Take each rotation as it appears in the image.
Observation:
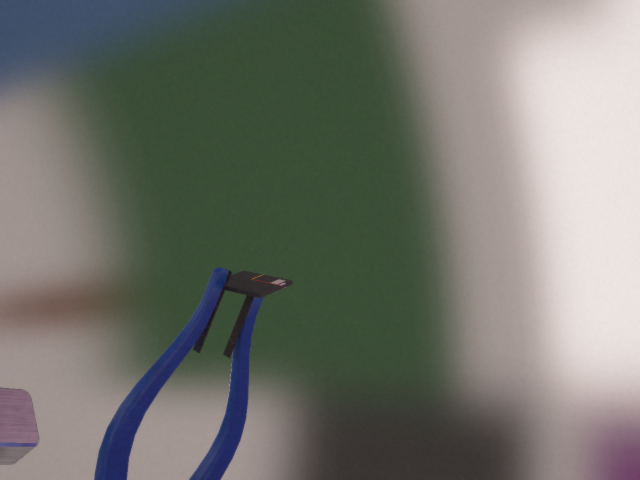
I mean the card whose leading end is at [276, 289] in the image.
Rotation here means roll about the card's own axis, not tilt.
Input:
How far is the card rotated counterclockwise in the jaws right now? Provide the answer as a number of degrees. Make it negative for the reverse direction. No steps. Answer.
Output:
26
